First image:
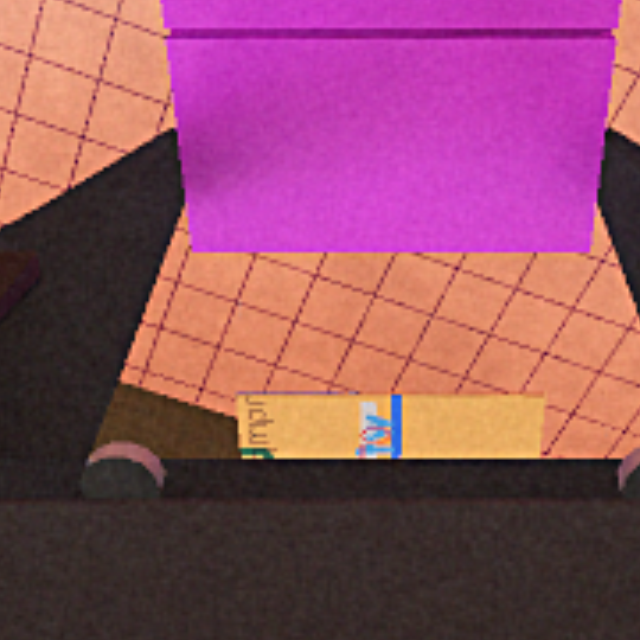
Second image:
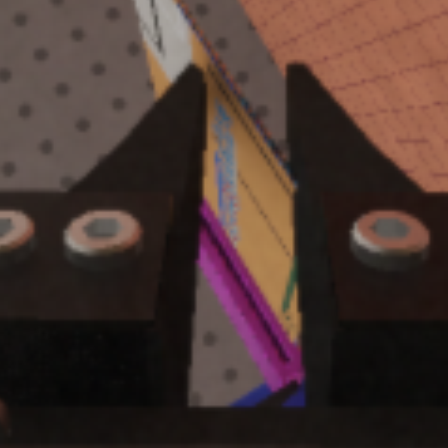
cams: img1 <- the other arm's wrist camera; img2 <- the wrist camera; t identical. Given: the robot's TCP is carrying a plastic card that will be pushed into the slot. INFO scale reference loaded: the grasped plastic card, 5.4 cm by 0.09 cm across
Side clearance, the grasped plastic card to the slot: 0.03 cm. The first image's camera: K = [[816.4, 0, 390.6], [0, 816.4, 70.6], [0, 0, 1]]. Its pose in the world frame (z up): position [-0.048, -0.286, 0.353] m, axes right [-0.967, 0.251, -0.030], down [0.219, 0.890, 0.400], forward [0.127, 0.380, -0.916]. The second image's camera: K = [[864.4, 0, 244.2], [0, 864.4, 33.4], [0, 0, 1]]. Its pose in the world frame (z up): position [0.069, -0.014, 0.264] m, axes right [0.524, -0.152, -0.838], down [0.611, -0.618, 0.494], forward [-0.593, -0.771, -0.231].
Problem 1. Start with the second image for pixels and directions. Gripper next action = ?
It's lined up and straight, so push it straight in.
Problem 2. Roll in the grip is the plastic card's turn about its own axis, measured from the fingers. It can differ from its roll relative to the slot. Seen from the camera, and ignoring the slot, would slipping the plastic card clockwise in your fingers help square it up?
Yes
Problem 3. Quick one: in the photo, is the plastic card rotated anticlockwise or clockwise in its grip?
It's rotated anticlockwise in its grip.
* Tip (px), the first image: (390, 393)
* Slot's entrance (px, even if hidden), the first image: (391, 238)
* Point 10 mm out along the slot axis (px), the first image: (391, 288)
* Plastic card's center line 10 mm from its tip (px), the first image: (390, 435)
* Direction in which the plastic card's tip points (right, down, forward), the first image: [0.01, -0.91, -0.42]
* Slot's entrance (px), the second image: (229, 262)
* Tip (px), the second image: (226, 229)
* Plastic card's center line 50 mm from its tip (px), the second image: (222, 153)
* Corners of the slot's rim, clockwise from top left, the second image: (174, 176), (179, 173), (289, 357), (284, 361)
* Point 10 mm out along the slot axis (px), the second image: (228, 253)
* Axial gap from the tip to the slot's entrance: 32.9 mm
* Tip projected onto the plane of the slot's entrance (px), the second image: (229, 262)
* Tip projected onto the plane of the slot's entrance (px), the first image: (390, 238)
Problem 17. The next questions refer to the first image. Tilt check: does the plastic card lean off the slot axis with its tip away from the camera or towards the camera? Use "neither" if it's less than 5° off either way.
neither
